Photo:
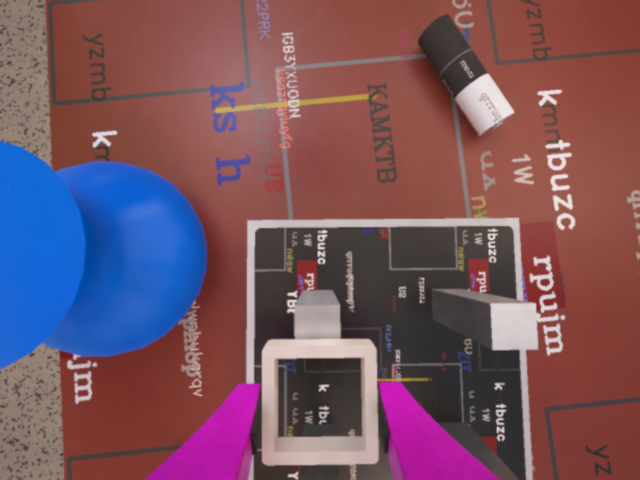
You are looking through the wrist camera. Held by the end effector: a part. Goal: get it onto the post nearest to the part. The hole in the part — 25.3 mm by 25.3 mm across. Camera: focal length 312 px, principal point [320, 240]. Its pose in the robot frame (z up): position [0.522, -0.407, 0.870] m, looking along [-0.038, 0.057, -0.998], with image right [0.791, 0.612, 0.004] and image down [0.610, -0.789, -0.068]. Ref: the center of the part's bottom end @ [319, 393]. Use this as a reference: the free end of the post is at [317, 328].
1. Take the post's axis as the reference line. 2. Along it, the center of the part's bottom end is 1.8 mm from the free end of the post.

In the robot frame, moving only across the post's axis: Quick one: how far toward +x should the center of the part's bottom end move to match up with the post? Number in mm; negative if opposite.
-12.0

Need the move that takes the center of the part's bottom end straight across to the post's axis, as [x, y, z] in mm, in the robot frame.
[-12.0, 14.5, 0.0]

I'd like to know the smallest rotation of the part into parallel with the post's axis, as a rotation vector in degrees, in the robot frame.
[0, 0, 0]

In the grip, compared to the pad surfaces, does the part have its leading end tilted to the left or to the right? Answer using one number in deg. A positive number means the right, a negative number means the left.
0

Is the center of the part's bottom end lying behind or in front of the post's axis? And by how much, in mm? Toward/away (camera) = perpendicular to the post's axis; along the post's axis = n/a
behind, 18.8 mm

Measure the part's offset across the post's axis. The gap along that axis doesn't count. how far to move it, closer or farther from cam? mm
closer, 18.8 mm

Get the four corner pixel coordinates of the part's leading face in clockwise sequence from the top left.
[266, 339], [371, 338], [374, 448], [266, 449]

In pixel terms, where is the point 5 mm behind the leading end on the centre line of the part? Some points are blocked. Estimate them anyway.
[319, 400]

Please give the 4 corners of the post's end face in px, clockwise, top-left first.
[294, 305], [340, 305], [340, 351], [294, 351]

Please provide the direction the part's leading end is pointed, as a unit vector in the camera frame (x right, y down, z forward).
[0.00, 0.06, 1.00]

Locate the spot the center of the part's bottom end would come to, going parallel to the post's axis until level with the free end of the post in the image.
[319, 390]

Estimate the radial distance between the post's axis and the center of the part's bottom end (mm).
18.8 mm
